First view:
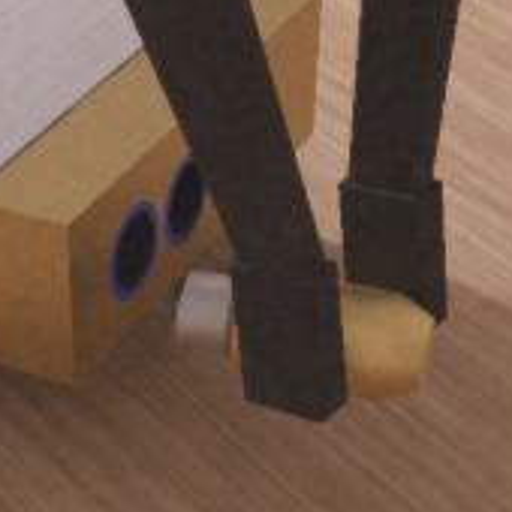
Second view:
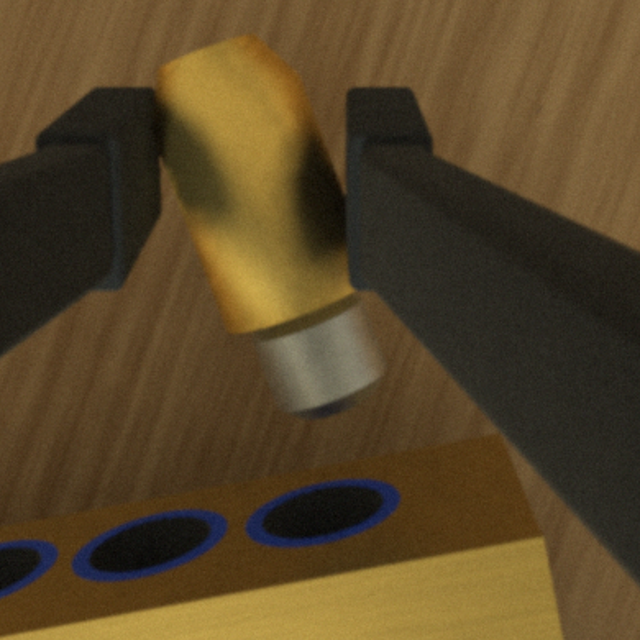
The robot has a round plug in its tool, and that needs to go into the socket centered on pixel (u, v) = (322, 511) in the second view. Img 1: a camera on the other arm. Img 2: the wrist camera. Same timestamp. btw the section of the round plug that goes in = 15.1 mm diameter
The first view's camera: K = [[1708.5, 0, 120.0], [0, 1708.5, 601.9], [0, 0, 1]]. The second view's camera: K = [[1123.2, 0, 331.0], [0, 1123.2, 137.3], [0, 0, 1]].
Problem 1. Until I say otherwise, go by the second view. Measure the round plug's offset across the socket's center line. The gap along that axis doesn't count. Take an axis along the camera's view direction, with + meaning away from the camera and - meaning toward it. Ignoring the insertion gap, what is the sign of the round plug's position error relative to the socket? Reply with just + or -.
+
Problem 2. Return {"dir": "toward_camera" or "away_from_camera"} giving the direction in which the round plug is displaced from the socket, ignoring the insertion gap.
{"dir": "away_from_camera"}
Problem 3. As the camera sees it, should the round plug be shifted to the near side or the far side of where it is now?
the near side
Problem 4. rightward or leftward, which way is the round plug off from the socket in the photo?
rightward
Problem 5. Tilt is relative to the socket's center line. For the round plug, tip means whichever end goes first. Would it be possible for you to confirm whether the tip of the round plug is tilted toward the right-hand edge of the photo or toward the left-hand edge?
It is tilted toward the right-hand edge.
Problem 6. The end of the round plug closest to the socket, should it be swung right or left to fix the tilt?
It should be swung left.
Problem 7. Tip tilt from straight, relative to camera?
2° toward the camera.
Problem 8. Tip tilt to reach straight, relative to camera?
2° away from the camera.
